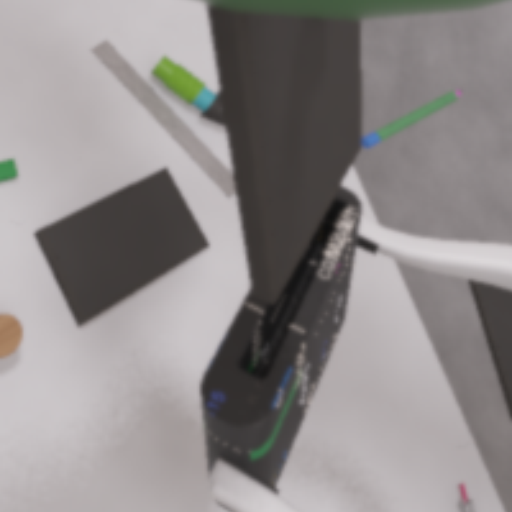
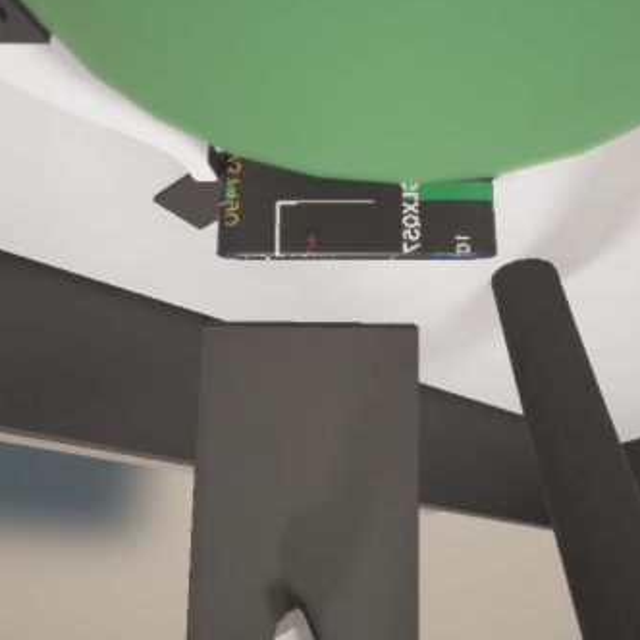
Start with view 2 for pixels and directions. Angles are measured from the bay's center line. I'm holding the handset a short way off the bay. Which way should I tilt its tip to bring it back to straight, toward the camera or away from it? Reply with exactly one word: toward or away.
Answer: away
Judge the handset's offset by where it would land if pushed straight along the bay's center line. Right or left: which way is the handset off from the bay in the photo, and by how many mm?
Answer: Left, 9.0 mm
